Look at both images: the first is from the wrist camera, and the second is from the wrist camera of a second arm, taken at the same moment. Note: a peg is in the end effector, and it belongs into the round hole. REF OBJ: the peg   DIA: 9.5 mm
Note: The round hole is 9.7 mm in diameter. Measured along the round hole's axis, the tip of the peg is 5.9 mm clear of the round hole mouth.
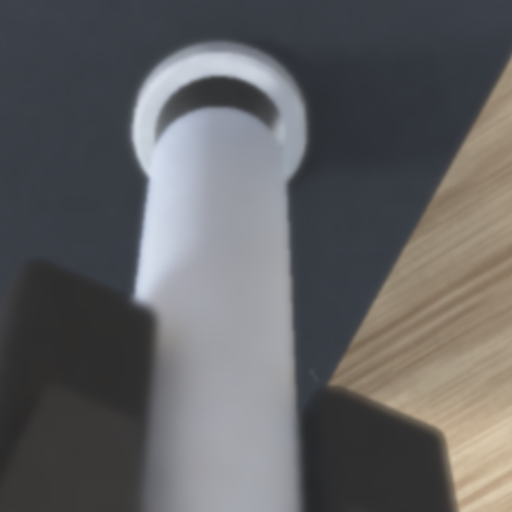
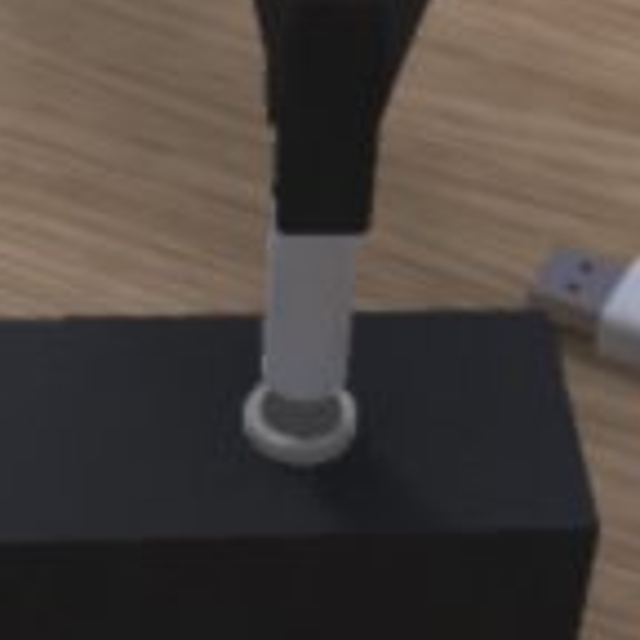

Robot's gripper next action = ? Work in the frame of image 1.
It's lined up and straight, so slide it straight in.
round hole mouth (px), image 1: [219, 135]
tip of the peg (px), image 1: [218, 169]
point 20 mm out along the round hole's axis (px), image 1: [214, 262]
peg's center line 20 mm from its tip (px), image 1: [212, 308]
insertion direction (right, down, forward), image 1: [0.02, -0.46, 0.89]
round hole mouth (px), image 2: [301, 409]
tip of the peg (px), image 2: [304, 372]
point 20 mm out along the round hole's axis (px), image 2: [310, 278]
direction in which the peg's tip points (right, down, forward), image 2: [-0.04, 0.73, 0.68]
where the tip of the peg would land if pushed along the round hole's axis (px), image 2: [301, 409]
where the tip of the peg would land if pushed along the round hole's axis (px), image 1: [219, 135]
